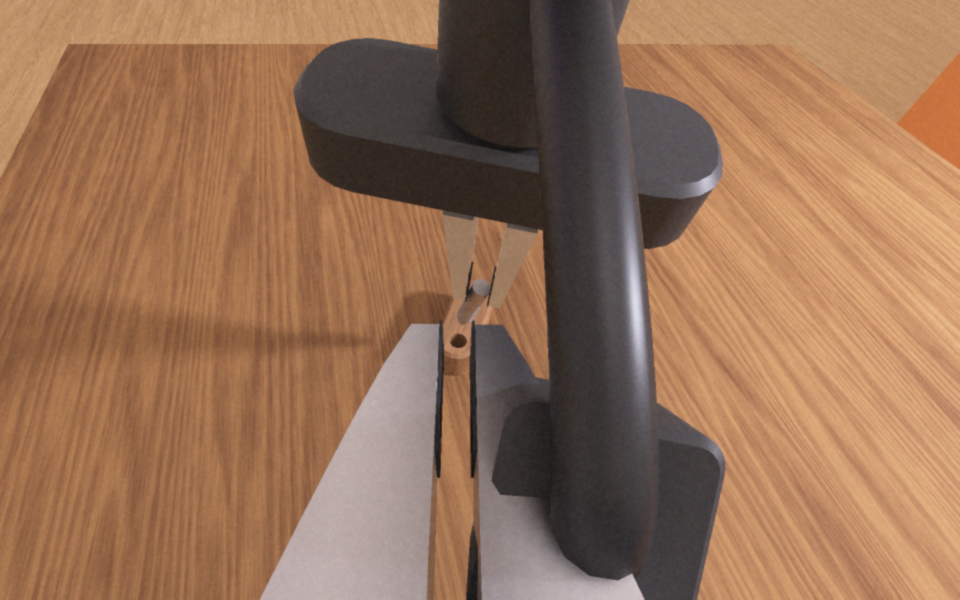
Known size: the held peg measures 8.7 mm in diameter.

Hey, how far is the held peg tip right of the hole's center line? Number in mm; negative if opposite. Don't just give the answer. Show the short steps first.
Bottom at (462, 319), hole at (458, 340)
Gap along the axis ≈ 11.4 mm
Pushed straight in, it lands at (460, 332)
Its miss has a component of 0.9 px right
Scale that way ≈ 1.88 px/mm
Offset = 0.9 / 1.88 = 0.5 mm
Final answer: 0.5
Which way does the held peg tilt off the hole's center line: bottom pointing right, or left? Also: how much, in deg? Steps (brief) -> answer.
Bottom at (462, 319)
30 mm back along its center line: (478, 292)
If it were straight, that would be at (468, 282)
The difference has a component of 11.9 px right
At about 2.14 px/mm, that's 11.9 / 2.14 = 5.6 mm
Its top leans asin(5.6 / 30) = 11° that way, so its bottom points left
Final answer: Left, 11 deg
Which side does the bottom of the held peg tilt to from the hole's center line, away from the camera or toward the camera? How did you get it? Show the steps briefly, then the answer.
Bottom at (462, 319)
30 mm back along its center line: (478, 292)
If it were straight, that would be at (468, 282)
The difference has a component of 7.0 px toward the camera
At about 1.63 px/mm, that's 7.0 / 1.63 = 4.3 mm
Its top leans asin(4.3 / 30) = 8° that way, so its bottom points away from the camera
Final answer: Away
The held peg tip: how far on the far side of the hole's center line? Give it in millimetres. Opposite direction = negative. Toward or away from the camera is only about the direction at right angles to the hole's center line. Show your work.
Bottom at (462, 319), hole at (458, 340)
Gap along the axis ≈ 11.4 mm
Pushed straight in, it lands at (460, 332)
Its miss has a component of 8.7 px away from the camera
Scale that way ≈ 1.55 px/mm
Offset = 8.7 / 1.55 = 5.6 mm
Final answer: 5.6
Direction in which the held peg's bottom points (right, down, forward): [-0.28, 0.46, 0.84]
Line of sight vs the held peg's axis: 30 deg
